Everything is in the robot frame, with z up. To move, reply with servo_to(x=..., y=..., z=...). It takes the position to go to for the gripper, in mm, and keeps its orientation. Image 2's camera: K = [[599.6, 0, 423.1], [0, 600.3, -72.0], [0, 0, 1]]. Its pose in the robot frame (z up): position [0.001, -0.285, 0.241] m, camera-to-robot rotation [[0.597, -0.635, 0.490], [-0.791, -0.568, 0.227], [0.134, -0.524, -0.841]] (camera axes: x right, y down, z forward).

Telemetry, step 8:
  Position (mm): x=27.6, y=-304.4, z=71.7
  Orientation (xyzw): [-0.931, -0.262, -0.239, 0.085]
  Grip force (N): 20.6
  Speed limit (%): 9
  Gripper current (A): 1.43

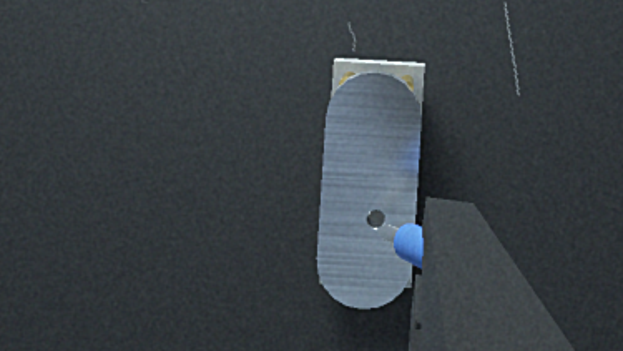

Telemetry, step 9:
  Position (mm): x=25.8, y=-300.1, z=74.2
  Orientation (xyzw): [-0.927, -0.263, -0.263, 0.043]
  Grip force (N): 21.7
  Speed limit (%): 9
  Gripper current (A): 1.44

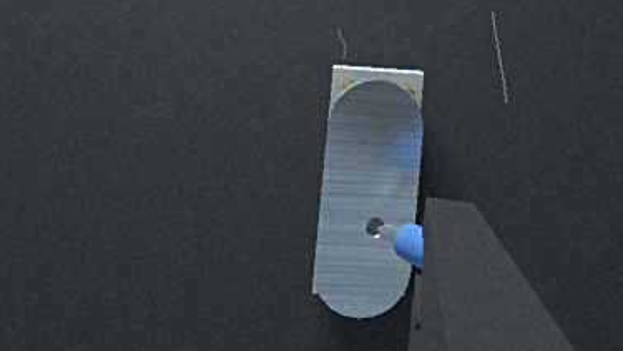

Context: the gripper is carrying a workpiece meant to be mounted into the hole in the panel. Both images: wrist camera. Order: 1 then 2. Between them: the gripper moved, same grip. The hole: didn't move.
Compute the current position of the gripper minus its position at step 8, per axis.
x=-1.8, y=4.3, z=2.5

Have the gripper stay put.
servo_to(x=25.8, y=-300.1, z=74.2)
